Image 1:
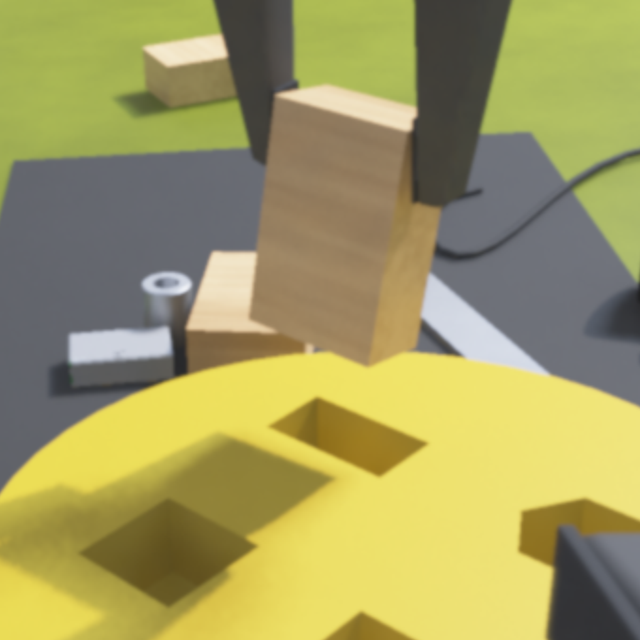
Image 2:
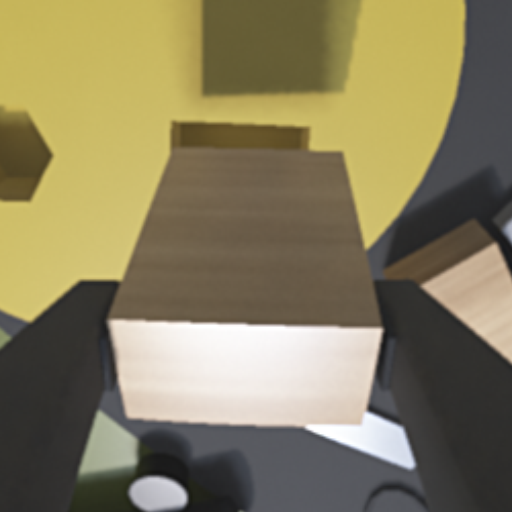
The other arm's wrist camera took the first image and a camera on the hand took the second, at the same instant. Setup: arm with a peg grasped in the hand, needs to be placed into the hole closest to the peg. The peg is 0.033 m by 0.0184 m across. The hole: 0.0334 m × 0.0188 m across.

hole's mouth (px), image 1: x=346, y=434
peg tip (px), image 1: x=330, y=333
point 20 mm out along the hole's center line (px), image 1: x=348, y=359
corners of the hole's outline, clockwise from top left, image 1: x=265, y=426, x=317, y=395, x=430, y=443, x=379, y=478
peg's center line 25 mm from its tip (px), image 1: x=346, y=226
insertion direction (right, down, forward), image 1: [0.06, 0.86, 0.51]
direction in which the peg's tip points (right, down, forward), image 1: [-0.08, 0.89, 0.44]
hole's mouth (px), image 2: x=239, y=161
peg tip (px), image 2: x=257, y=191
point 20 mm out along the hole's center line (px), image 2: x=237, y=187
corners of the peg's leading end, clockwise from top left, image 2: x=172, y=147, x=343, y=151, x=336, y=232, x=177, y=228
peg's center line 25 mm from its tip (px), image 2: x=252, y=263
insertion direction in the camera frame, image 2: [0.01, -0.39, 0.92]
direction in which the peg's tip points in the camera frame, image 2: [0.06, -0.52, 0.85]
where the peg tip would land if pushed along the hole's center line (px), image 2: x=255, y=156
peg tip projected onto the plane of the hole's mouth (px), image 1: x=329, y=431
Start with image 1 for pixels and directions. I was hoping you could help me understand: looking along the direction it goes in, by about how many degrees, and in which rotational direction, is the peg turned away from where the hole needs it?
2.4° counterclockwise
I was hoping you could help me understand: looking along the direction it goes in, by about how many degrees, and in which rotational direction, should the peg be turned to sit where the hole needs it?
2.4° clockwise
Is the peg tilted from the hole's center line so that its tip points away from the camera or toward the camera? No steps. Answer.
toward
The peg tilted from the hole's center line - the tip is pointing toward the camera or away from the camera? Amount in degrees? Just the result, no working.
5.9° toward
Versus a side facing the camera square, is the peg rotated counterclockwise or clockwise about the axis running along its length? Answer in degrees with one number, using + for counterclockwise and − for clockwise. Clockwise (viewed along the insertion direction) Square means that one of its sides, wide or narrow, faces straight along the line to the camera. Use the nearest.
-33.0
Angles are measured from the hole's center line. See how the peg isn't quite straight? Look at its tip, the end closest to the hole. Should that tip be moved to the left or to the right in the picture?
Right
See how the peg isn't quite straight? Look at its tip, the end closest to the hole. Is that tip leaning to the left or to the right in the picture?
Left
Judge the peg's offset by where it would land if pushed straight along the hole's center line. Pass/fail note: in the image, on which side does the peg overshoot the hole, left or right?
Left
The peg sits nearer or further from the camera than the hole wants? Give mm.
Further, 1.4 mm.
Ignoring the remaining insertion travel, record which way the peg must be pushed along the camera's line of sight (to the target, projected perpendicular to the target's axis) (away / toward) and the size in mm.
Toward, 1.4 mm
